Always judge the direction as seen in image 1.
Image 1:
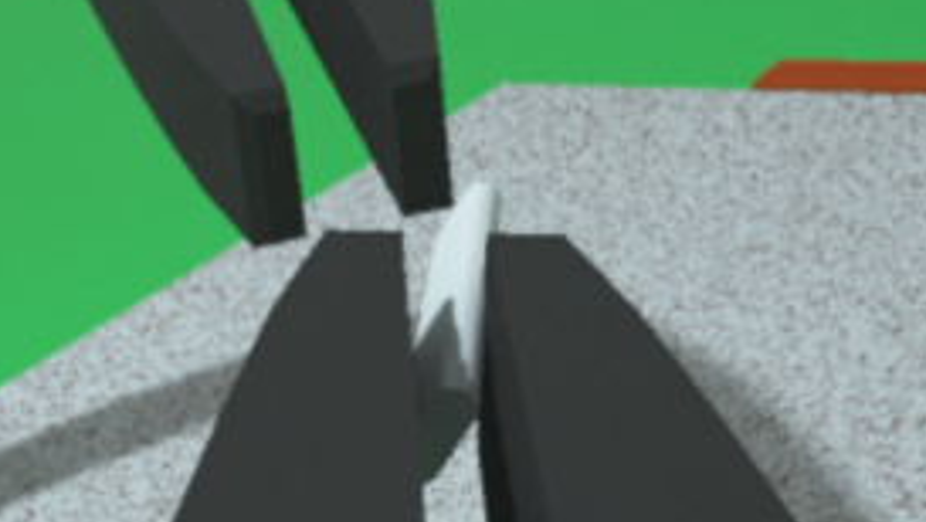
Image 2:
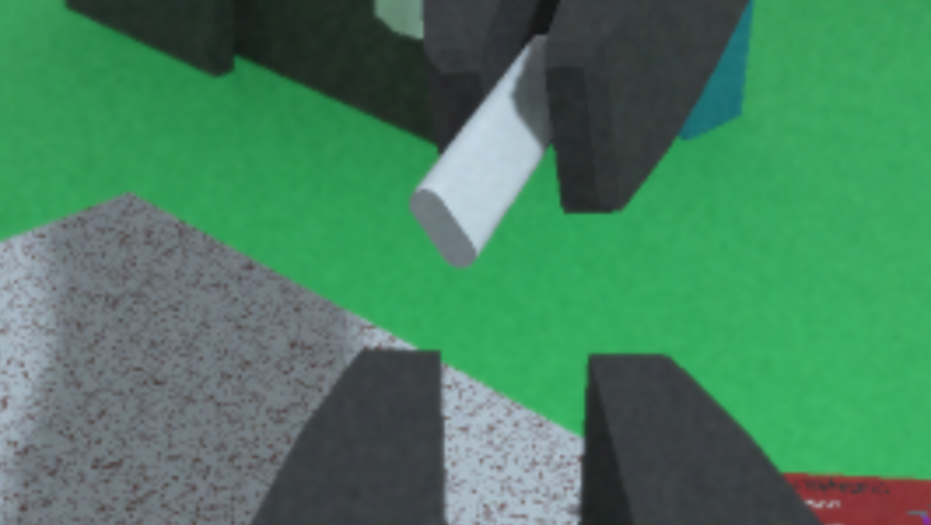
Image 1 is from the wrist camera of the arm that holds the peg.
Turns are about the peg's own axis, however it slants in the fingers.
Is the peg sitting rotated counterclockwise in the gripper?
no
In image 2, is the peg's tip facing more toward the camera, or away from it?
toward
